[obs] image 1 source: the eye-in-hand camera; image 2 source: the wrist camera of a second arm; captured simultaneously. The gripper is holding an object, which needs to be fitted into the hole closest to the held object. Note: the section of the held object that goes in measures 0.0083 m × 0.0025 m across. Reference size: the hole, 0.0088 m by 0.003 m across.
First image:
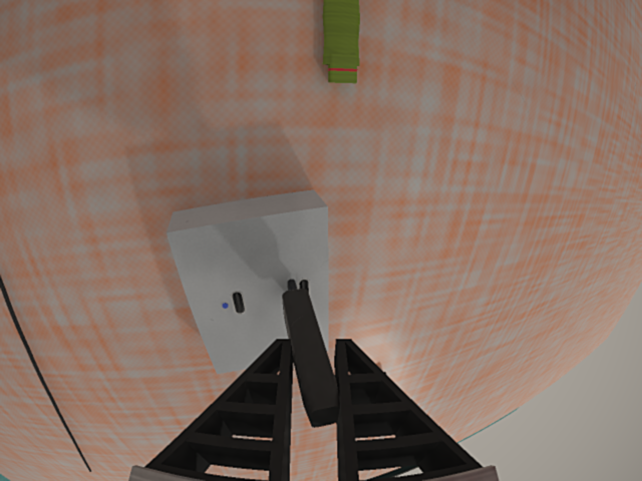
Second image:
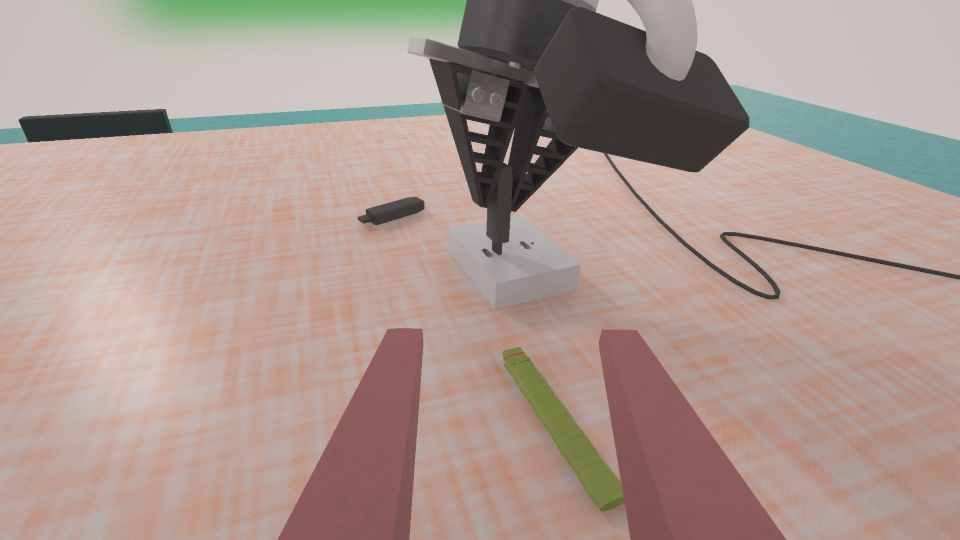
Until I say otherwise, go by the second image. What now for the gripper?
Swing the object's back end 6° towards the camera, pivoting on its tip. Shift the object 5 mm left. Then push it straight in.

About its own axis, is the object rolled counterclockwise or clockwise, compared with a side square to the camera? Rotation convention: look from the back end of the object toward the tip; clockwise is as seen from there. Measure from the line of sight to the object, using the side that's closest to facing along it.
counterclockwise

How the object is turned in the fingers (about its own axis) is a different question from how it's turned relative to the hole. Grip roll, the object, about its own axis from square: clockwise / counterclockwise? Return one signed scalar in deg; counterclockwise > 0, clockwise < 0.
0

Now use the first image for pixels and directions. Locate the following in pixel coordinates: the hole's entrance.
(304, 290)

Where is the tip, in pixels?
(291, 288)

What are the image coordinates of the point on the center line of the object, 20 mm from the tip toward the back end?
(304, 338)

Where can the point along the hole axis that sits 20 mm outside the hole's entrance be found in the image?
(322, 334)

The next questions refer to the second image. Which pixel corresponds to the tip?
(496, 252)

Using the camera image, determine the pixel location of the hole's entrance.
(487, 252)

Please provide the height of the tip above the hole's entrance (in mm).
1

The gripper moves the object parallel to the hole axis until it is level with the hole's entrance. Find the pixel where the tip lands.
(496, 253)

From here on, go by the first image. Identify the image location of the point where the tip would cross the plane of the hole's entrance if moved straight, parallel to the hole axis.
(291, 286)
